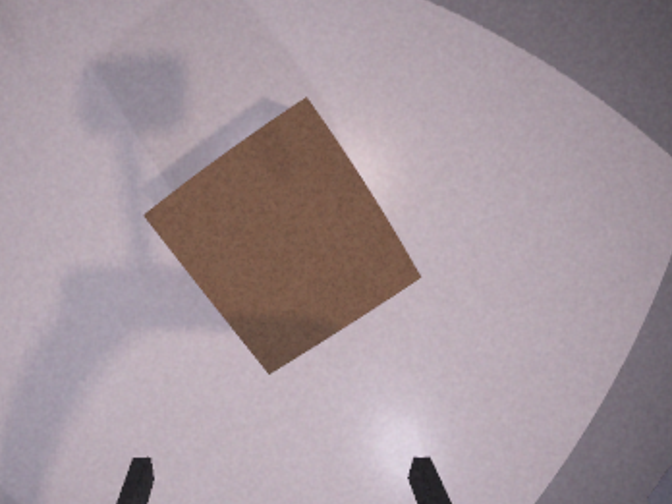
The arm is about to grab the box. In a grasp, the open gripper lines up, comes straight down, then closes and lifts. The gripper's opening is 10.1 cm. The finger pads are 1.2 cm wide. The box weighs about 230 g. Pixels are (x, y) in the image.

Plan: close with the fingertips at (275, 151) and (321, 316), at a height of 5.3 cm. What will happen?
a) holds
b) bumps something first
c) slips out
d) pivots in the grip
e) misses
b
